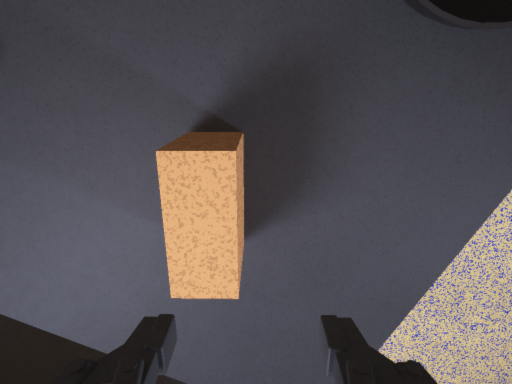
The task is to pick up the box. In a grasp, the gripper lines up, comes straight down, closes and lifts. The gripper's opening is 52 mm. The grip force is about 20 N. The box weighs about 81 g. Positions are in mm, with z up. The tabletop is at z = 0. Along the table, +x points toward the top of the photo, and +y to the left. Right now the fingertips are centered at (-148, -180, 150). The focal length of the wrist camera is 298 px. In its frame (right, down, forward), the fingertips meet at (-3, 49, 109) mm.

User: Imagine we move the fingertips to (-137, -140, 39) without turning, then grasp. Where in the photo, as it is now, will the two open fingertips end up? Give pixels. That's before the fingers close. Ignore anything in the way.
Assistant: (159, 197) and (233, 197)

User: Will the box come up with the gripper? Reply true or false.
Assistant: false

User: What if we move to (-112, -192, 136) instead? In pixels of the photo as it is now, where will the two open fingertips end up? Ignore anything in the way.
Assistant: (212, 222) and (353, 223)

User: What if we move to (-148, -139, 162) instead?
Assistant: (43, 353) and (200, 354)

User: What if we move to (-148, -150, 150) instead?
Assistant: (96, 326) and (237, 327)

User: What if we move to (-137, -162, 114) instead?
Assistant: (156, 251) and (267, 252)

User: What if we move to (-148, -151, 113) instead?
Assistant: (137, 269) and (244, 269)
